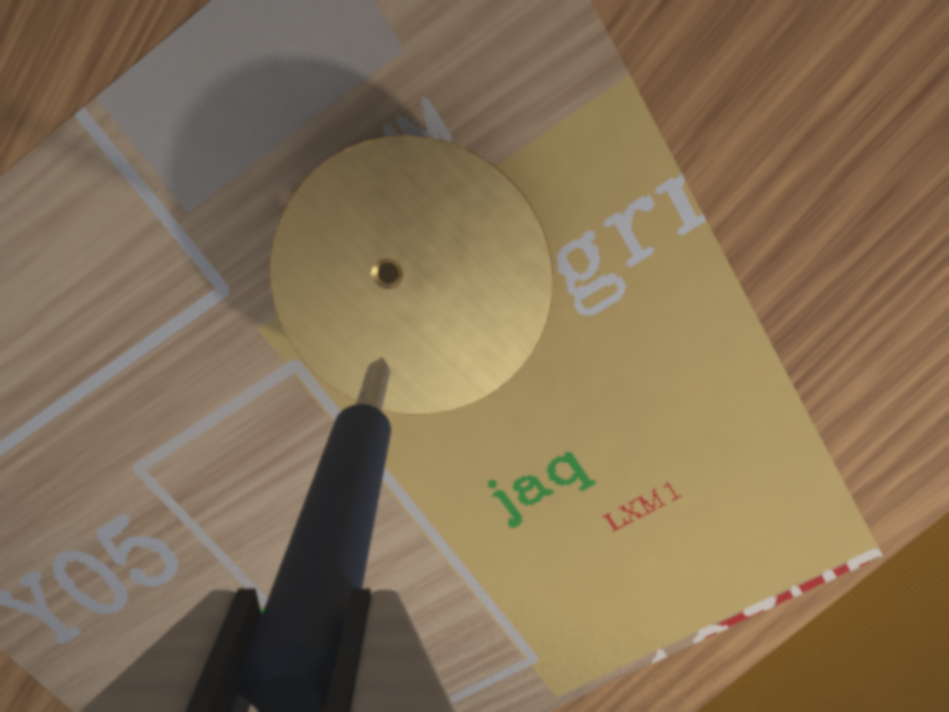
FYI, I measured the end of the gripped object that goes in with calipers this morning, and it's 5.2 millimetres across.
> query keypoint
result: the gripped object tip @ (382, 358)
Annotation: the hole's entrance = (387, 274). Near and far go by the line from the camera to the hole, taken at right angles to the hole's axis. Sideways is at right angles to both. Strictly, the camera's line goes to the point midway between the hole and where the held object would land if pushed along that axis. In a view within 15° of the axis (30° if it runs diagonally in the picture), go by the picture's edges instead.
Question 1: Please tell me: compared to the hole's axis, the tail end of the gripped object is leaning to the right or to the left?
right
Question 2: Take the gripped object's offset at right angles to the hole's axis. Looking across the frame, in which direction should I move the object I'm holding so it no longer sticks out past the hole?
To the left.
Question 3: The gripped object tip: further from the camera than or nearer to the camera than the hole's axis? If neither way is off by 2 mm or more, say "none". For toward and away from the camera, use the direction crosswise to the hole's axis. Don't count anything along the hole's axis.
further
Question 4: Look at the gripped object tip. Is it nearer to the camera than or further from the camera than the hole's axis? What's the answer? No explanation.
further
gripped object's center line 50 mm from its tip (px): (349, 474)
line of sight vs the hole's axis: 15°
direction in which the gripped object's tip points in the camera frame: [-0.04, -0.37, 0.93]
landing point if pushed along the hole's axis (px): (394, 331)
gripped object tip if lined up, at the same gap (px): (373, 294)
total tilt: 3°
